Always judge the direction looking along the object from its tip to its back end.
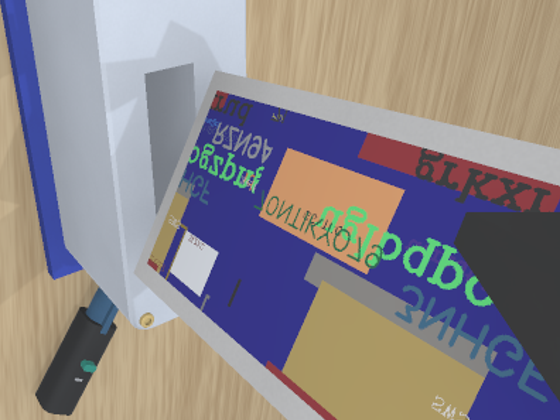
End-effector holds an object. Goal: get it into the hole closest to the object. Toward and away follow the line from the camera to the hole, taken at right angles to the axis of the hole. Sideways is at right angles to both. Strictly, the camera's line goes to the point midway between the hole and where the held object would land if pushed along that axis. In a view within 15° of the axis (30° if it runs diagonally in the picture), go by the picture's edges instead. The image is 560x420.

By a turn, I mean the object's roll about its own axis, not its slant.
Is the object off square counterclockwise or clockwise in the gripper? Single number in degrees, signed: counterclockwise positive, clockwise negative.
32
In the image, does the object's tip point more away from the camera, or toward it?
away
